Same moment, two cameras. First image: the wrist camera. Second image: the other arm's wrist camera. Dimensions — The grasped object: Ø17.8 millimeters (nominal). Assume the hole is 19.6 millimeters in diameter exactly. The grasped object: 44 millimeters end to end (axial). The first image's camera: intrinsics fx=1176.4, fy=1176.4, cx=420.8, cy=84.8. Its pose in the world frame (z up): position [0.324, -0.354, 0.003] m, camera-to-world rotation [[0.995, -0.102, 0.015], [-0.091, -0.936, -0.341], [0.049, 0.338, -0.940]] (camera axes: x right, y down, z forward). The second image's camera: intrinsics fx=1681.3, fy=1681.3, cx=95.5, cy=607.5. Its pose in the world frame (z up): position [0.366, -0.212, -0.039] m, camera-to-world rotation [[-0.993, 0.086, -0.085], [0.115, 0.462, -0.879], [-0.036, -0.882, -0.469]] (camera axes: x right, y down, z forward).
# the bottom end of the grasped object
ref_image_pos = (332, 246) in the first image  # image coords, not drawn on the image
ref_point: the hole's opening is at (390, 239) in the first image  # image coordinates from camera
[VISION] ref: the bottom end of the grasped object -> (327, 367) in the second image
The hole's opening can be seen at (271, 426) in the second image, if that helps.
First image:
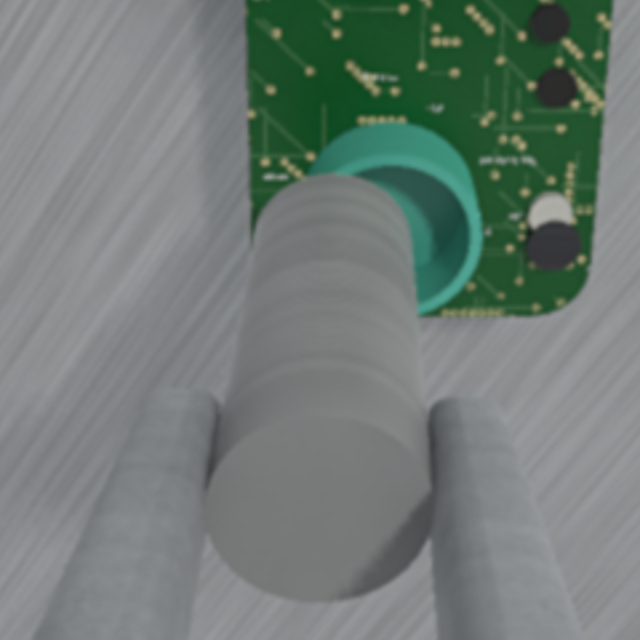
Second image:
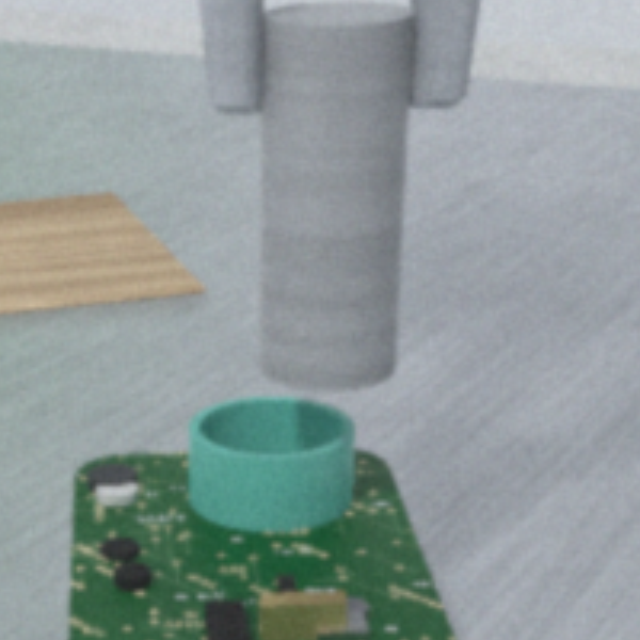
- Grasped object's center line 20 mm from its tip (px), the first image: (328, 342)
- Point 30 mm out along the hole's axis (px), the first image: (398, 380)
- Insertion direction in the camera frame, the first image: [-0.05, -0.34, 0.94]
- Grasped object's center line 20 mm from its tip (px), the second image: (331, 215)
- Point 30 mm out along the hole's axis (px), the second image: (274, 205)
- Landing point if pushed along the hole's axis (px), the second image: (325, 435)
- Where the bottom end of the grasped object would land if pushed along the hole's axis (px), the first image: (334, 208)
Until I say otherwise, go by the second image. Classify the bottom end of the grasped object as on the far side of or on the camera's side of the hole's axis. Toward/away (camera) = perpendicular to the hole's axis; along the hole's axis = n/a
Camera's side
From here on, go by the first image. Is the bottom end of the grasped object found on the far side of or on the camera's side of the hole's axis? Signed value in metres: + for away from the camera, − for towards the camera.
-0.0041
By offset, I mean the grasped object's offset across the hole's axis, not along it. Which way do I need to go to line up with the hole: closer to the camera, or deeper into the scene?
Deeper into the scene.
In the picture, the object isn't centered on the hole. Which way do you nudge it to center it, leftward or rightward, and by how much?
Rightward, 6.8 mm
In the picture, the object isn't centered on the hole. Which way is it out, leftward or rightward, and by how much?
Leftward, 6.8 mm
